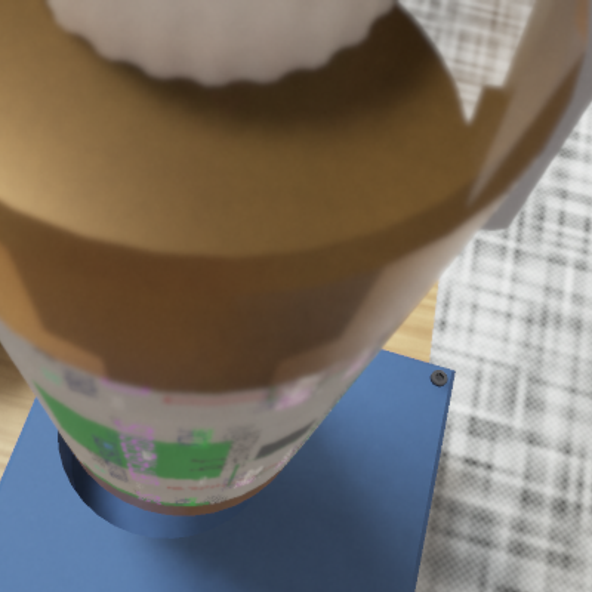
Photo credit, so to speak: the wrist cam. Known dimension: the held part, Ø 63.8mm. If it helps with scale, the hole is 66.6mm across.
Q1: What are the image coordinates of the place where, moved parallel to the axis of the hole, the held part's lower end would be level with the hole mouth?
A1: [183, 432]

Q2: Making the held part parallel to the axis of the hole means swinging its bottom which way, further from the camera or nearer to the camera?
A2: Nearer

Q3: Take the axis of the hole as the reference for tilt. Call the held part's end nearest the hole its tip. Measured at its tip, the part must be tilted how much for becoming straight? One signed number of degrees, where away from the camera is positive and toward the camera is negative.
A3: -4°

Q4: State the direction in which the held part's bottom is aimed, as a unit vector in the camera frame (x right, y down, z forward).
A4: [-0.07, 0.31, 0.95]

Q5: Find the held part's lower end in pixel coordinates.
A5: [184, 391]

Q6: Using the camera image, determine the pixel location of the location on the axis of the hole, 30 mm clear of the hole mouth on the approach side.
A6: [168, 392]

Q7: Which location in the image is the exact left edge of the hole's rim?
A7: [57, 426]

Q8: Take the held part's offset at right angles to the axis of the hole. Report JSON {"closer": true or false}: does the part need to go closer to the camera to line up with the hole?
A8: {"closer": false}

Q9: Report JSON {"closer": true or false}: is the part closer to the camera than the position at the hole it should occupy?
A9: {"closer": true}

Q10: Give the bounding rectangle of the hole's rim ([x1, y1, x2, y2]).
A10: [57, 327, 277, 537]

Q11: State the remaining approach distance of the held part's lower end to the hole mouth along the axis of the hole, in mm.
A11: 35.9 mm

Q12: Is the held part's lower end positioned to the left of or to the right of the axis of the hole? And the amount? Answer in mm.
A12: Right, 4.3 mm

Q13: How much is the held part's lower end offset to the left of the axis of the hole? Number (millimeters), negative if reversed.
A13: -4.3

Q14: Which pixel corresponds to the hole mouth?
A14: [168, 426]

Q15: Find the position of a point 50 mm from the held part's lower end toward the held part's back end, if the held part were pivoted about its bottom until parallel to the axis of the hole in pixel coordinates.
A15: [188, 303]

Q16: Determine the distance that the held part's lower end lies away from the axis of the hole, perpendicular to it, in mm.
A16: 4.6 mm
